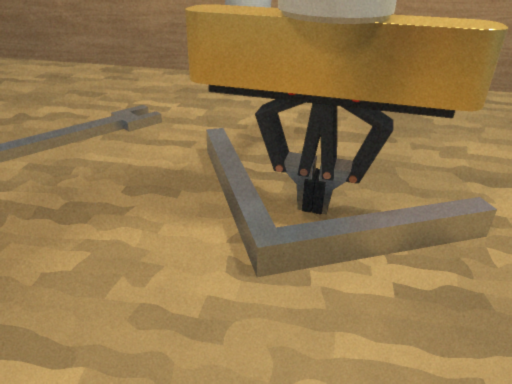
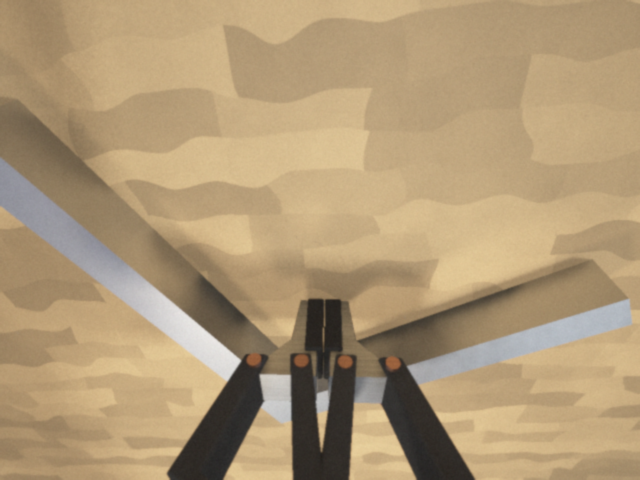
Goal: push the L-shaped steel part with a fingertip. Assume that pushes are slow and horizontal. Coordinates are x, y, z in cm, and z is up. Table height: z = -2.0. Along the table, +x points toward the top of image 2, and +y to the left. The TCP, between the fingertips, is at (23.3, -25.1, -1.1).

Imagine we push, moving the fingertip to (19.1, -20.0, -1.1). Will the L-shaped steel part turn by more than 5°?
No.

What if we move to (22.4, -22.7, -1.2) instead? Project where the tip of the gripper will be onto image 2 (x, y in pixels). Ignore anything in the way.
(266, 325)

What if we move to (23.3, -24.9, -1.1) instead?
(320, 314)
